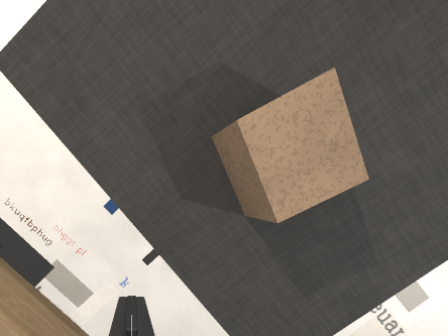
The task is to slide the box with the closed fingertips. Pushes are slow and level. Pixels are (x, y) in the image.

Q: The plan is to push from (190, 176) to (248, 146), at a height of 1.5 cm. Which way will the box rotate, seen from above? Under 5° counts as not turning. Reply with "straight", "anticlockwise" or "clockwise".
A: clockwise
